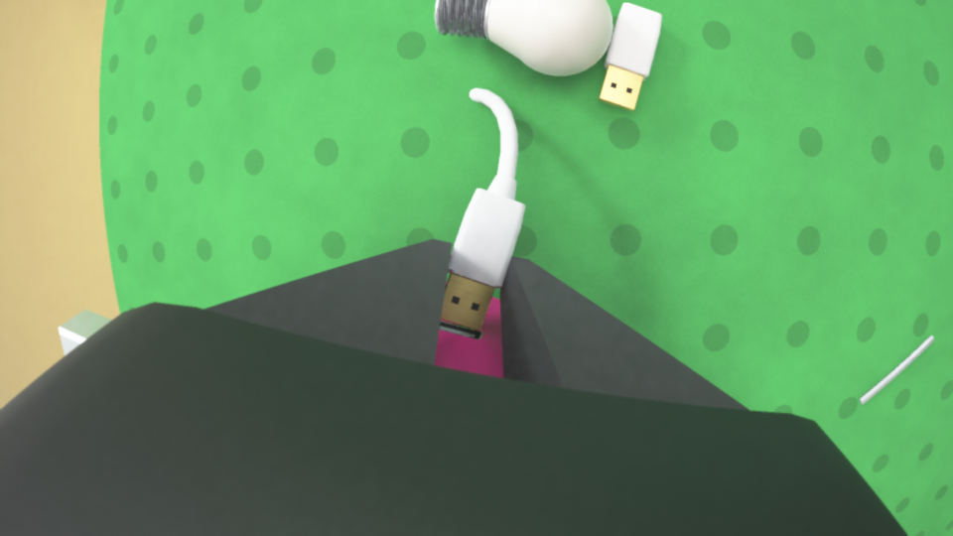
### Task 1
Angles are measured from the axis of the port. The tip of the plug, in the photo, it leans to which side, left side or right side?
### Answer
left

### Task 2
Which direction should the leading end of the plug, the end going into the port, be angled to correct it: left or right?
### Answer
right

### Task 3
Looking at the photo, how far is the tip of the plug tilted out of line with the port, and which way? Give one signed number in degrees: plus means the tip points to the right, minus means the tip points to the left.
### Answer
-8°

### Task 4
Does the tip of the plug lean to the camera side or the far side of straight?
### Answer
It leans to the camera side, by 19°.
